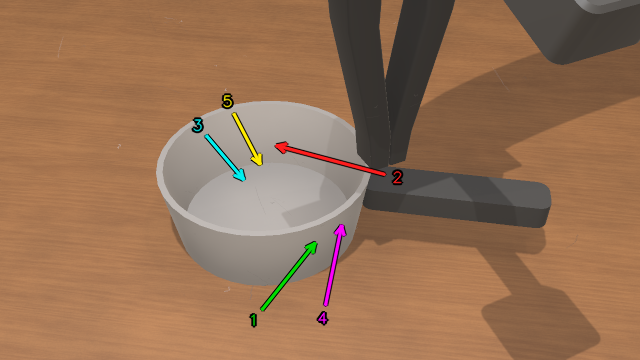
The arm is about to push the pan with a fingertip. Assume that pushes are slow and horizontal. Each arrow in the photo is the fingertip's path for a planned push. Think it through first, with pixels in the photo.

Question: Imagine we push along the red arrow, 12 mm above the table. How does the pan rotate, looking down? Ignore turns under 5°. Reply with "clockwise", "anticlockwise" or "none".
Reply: Center of mass: (280, 199)
Path: (384, 174) to (277, 145)
Looking along the push, its line passes 51 mm right of the center of mass.
Pushing on the right turns it counterclockwise.
Answer: anticlockwise
